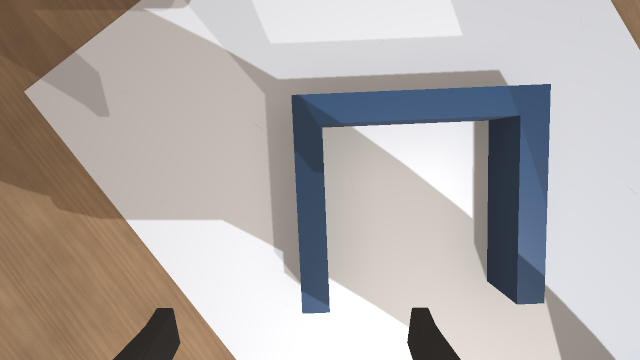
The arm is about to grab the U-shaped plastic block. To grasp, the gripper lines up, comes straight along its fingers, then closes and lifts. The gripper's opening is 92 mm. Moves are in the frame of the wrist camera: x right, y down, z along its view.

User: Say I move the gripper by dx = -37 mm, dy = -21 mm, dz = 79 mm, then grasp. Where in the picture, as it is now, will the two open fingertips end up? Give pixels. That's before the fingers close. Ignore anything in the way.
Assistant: [175, 236] and [317, 236]

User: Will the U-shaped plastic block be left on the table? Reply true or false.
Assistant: true

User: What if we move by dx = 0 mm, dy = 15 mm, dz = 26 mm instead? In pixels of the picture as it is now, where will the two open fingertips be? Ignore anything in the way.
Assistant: [201, 331] and [393, 331]

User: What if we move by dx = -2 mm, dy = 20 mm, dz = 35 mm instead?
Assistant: [205, 333] and [386, 333]
